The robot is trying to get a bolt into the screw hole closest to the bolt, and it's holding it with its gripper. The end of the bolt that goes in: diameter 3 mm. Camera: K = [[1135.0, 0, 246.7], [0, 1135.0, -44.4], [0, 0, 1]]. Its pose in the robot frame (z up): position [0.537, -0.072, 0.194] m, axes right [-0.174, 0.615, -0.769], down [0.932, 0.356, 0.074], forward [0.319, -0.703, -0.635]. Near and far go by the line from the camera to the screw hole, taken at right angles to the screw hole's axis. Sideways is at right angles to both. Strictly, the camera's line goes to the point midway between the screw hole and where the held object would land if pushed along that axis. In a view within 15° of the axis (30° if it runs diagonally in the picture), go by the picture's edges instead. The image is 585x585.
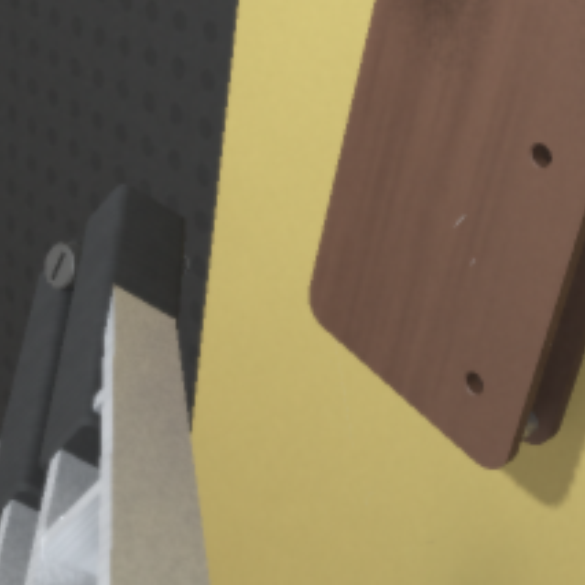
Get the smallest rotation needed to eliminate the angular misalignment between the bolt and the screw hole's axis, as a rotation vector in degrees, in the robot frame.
[3, 18, 0]
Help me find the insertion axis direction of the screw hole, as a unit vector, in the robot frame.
[0.00, 0.00, -1.00]
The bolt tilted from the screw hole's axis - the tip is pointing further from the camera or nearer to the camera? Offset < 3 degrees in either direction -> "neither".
further
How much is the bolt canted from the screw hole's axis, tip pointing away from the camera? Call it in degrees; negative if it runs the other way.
15
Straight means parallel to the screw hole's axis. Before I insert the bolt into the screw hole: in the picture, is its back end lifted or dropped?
Lifted
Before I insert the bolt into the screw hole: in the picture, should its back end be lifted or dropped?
Dropped
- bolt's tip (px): (183, 265)
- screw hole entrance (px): (540, 156)
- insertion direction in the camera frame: [0.77, -0.07, 0.64]
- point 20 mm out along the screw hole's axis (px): (472, 177)
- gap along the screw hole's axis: 83.4 mm
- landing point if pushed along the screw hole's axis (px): (537, 157)
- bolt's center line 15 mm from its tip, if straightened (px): (93, 293)
